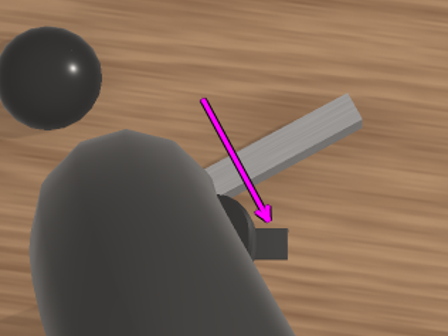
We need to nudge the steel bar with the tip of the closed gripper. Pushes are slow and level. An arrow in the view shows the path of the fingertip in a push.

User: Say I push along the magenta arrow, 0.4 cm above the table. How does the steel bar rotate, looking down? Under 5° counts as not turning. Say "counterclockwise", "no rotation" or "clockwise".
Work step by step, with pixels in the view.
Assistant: The push goes from [203, 100] to [267, 219].
In the view, it goes mostly down.
The center of mass is at [271, 155].
The push's line passes left of the center of mass.
Pushing down, left of the center of mass, turns it counterclockwise.
Answer: counterclockwise
